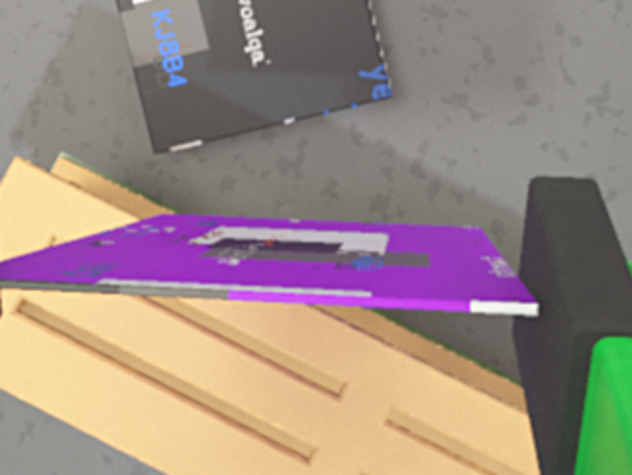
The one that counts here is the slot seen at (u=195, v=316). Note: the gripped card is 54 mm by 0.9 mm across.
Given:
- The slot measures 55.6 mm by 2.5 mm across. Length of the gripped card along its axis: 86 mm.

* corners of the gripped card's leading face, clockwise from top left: (170, 214), (471, 226), (471, 232), (170, 219)
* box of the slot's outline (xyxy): [46, 236, 345, 398]
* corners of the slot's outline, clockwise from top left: (53, 236), (345, 384), (339, 398), (46, 249)
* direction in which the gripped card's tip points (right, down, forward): [0.07, 0.16, 0.99]
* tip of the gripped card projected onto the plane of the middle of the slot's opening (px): (319, 221)
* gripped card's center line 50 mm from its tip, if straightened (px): (324, 247)
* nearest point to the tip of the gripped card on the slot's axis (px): (192, 320)

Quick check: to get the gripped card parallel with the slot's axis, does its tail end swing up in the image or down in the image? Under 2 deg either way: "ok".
ok

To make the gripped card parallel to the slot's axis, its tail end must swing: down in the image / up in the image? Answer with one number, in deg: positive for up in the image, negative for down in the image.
1

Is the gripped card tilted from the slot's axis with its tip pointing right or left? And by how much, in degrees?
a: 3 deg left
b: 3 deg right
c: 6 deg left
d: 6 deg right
d

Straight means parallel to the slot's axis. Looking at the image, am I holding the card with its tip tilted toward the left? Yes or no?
No

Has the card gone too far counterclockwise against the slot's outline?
Yes

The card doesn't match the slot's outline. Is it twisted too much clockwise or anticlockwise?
anticlockwise

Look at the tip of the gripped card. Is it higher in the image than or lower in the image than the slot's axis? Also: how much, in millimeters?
higher, 16 mm

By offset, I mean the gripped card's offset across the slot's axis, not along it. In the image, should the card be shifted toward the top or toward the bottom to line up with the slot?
Toward the bottom
